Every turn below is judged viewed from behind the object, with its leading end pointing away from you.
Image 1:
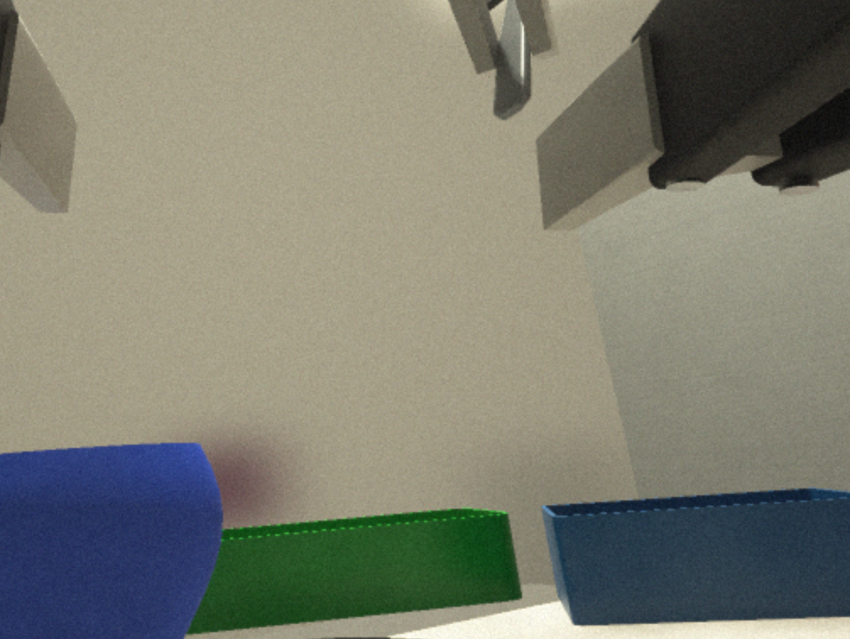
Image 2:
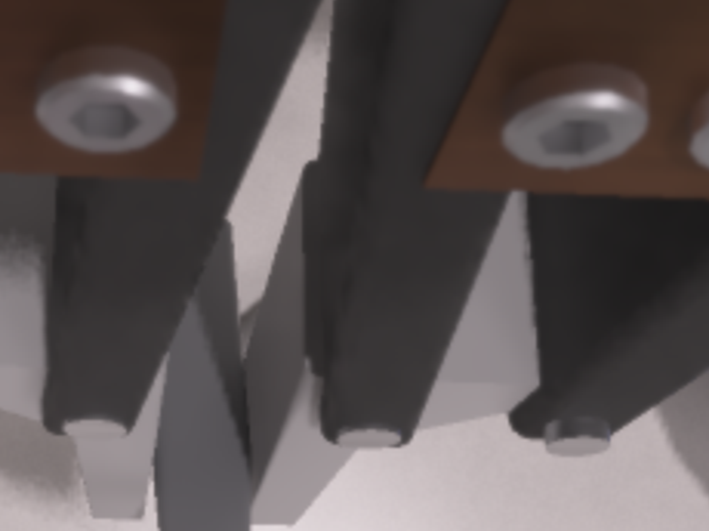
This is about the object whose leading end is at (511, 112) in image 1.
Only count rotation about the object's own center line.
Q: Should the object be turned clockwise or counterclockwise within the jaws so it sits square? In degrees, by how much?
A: 18.1° counterclockwise
